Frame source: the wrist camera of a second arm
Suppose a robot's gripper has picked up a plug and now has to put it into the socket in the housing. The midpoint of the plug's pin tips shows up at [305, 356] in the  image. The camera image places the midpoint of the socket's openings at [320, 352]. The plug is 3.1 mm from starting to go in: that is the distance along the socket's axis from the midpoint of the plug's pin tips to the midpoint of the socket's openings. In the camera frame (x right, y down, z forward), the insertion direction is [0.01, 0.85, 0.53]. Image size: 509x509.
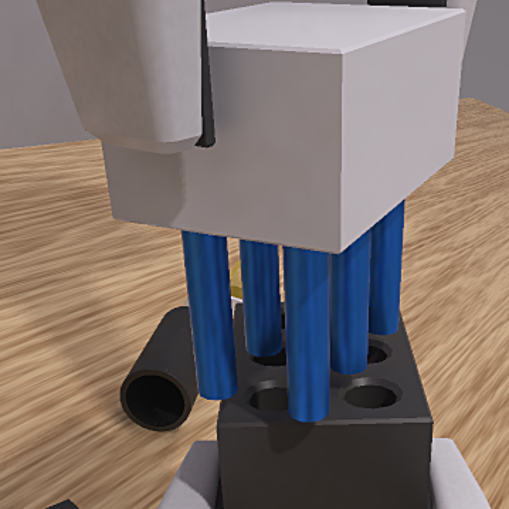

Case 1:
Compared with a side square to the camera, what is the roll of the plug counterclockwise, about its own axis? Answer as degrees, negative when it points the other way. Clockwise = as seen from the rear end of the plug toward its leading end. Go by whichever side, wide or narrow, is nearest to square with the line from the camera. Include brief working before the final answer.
Across its leading end, its midline runs from [253, 346] to [360, 368]
Square to the camera, that would run from [246, 357] to [364, 355]
So it's rolled about 25° clockwise
Answer: -25

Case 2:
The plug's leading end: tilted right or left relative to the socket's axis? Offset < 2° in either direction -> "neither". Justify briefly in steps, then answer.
Leading end at [305, 356]
30 mm back along its center line: [300, 110]
If it were straight, that would be at [299, 108]
The difference has a component of 1.4 px right
At about 9.21 px/mm, that's 1.4 / 9.21 = 0.2 mm
Its rear end leans asin(0.2 / 30) = 0° that way
Answer: neither

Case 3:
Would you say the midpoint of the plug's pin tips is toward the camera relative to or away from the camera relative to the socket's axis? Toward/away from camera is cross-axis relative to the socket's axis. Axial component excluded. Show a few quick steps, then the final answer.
Leading end at [305, 356], socket at [320, 352]
Gap along the axis ≈ 3.1 mm
Pushed straight in, it lands at [305, 377]
Its miss has a component of 25.6 px toward the camera
Scale that way ≈ 3.35 px/mm
Offset = 25.6 / 3.35 = 7.6 mm
Answer: toward

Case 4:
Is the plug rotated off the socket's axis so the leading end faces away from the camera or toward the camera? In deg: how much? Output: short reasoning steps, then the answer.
If it were straight, the plug would be seen about 64° from end-on
It's seen about 62° from end-on
Its rear end leans 64 - 62 = 2° toward the camera, so its leading end points away from the camera
Answer: away, 2°

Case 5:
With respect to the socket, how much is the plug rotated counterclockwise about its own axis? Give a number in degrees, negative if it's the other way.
-26

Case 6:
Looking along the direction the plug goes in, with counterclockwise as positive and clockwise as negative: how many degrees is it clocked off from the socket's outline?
-26°

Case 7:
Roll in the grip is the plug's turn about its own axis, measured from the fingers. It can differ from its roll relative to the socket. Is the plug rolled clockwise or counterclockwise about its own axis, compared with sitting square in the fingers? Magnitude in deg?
counterclockwise, 12°
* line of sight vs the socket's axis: 64°
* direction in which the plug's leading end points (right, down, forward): [0.00, 0.84, 0.55]
